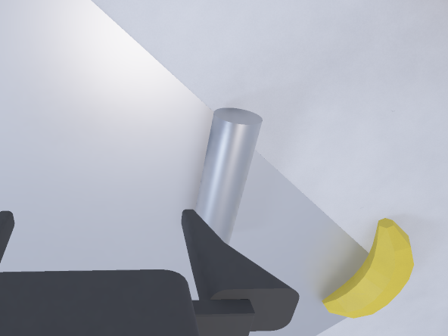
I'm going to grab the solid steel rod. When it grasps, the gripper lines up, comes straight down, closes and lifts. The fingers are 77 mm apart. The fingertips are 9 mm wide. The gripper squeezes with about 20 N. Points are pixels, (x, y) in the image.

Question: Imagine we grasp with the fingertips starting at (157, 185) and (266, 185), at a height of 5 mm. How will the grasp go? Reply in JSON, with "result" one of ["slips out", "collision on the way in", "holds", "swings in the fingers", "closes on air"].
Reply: {"result": "holds"}
